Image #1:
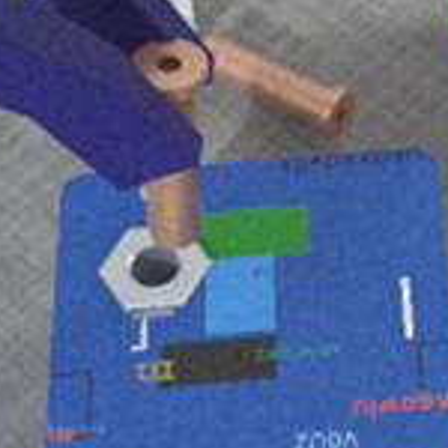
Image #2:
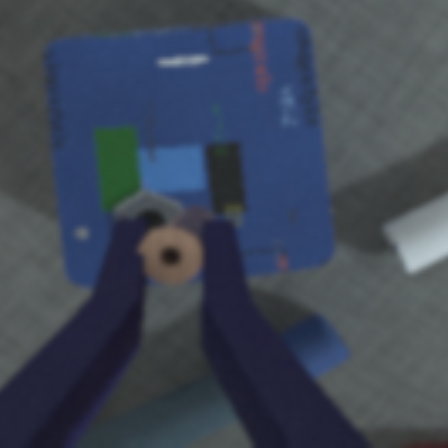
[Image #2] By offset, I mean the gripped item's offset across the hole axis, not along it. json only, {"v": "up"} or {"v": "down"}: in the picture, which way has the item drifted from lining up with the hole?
{"v": "up"}

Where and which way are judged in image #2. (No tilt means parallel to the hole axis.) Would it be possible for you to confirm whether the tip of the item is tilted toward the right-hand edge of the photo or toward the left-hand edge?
It is tilted toward the right-hand edge.

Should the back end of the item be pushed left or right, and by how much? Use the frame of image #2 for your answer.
Right, 7°

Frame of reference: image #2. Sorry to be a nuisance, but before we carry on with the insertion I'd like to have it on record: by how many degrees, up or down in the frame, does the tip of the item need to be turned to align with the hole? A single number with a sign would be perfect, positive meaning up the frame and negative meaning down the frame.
+5°

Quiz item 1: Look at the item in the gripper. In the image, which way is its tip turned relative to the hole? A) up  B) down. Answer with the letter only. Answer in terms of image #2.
B

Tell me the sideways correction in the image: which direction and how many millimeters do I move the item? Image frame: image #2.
Left, 10 mm

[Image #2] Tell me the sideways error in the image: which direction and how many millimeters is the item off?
Right, 10 mm

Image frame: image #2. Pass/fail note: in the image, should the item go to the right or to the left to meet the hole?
To the left
